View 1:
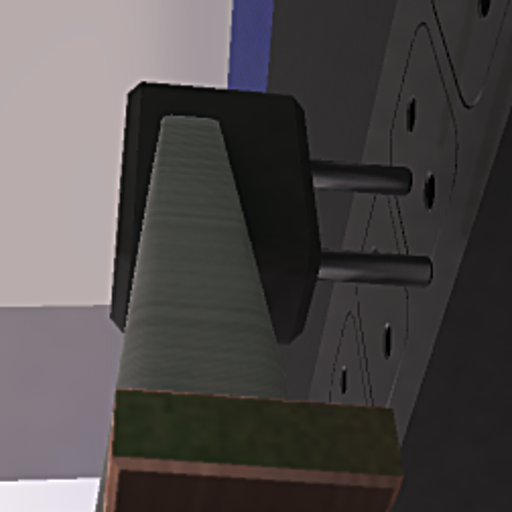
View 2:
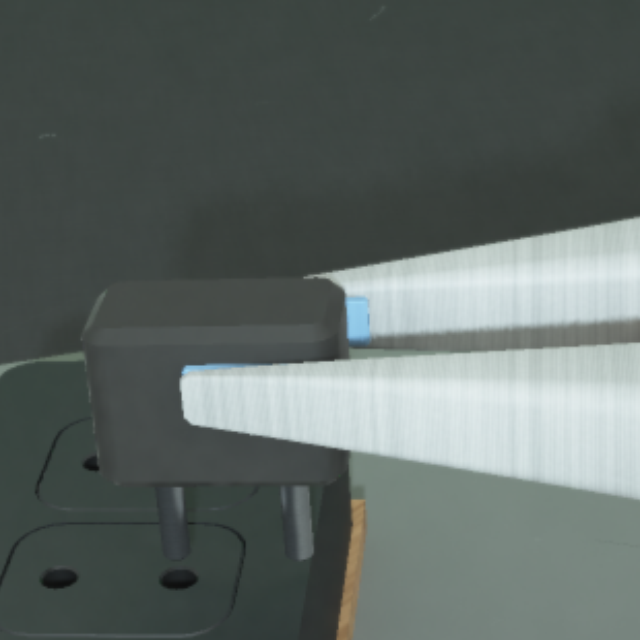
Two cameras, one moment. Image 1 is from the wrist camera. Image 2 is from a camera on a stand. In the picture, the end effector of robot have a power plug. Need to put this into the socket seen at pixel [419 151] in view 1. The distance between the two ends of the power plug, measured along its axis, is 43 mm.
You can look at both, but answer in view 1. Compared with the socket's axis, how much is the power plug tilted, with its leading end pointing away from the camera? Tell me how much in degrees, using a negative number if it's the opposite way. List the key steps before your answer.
If it were straight, the power plug would be seen about 76° from end-on
It's seen about 74° from end-on
Its back end leans 76 - 74 = 2° closer to the camera, so its leading end points farther from the camera
Answer: 2
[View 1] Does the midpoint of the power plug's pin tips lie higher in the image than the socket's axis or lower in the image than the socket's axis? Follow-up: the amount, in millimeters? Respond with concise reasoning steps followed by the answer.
Leading end at (418, 225), socket at (419, 151)
Gap along the axis ≈ 3.3 mm
Pushed straight in, it lands at (441, 226)
Its miss has a component of 73.7 px down in the image
Scale that way ≈ 6.68 px/mm
Offset = 73.7 / 6.68 = 11.0 mm
Answer: lower, 11.0 mm
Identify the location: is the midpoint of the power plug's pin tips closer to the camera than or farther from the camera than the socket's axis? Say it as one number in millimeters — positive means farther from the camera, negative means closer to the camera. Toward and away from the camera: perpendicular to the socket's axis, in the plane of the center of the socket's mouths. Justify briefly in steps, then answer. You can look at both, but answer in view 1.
View 1: leading end at (418, 225), socket at (419, 151)
View 2: leading end at (238, 555), socket at (118, 577)
Let g be the gap along the axis, d the offset away from view 1's camera, and s the offset downward in view 1
s ≈ 11.0 mm
In view 1 it looks -0.6 mm out along the axis: 0.97 g + 0.24 d - 0.01 s = -0.6
In view 2 it looks 18.6 mm across the axis (right is positive): -0.91 d + 0.42 s = 18.6
Solving: g = 3.3 mm, d = -15.4 mm
Answer: -15.4
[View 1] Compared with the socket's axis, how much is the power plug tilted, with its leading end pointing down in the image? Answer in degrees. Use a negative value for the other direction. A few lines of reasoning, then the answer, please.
Leading end at (418, 225)
30 mm back along its center line: (210, 208)
If it were straight, that would be at (209, 214)
The difference has a component of 6.1 px up in the image
At about 7.04 px/mm, that's 6.1 / 7.04 = 0.9 mm
Its back end leans asin(0.9 / 30) = 2° that way, so its leading end points down in the image
Answer: 2
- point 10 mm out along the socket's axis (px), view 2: (111, 523)
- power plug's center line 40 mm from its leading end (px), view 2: (215, 320)
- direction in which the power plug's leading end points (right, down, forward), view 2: [0.09, 0.88, 0.46]
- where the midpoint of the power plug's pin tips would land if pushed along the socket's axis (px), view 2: (239, 572)
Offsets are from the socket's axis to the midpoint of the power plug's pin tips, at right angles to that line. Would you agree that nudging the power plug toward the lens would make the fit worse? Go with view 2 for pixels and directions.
Yes
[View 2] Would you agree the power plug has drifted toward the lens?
Yes
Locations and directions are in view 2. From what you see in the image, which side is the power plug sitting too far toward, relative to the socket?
The right
